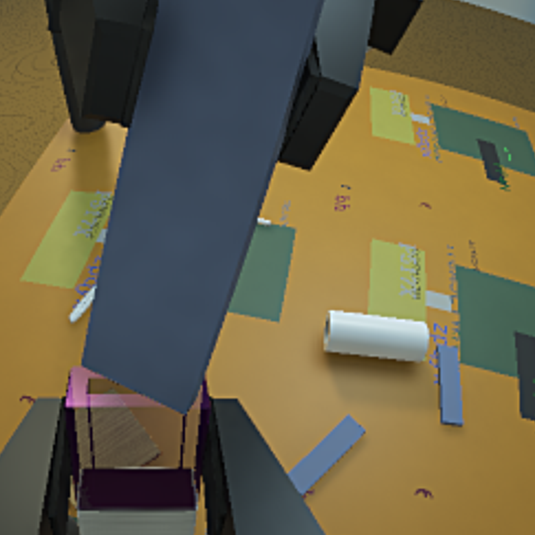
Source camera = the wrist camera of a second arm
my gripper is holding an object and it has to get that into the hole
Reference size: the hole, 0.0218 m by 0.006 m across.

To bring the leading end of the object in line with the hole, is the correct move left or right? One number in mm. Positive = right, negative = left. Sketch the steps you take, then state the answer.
Leading end at (137, 383), hole at (137, 385)
Gap along the axis ≈ 12.3 mm
Pushed straight in, it lands at (137, 433)
Its miss has a component of 0.6 px right
Scale that way ≈ 4.85 px/mm
Offset = 0.6 / 4.85 = 0.1 mm
Answer: -0.1
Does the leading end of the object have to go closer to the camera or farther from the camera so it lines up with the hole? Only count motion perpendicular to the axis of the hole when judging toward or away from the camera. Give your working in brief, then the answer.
Leading end at (137, 383), hole at (137, 385)
Gap along the axis ≈ 12.3 mm
Pushed straight in, it lands at (137, 433)
Its miss has a component of 47.5 px closer to the camera
Scale that way ≈ 3.14 px/mm
Offset = 47.5 / 3.14 = 15.1 mm
Answer: farther
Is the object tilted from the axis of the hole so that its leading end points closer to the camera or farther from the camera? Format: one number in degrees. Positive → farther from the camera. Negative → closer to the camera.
0
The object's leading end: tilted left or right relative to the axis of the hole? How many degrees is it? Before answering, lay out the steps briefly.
Leading end at (137, 383)
50 mm back along its center line: (212, 102)
If it were straight, that would be at (138, 93)
The difference has a component of 74.9 px right
At about 7.24 px/mm, that's 74.9 / 7.24 = 10.3 mm
Its rear end leans asin(10.3 / 50) = 12° that way, so its leading end points left
Answer: left, 12°
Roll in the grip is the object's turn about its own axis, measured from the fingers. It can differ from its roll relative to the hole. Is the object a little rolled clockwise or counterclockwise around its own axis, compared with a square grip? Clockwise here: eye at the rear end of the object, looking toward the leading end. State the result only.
clockwise
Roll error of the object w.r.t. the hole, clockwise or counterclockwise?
clockwise
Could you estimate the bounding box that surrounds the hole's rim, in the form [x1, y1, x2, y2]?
[86, 377, 188, 394]
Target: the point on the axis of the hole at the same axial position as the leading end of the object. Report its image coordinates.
(137, 338)
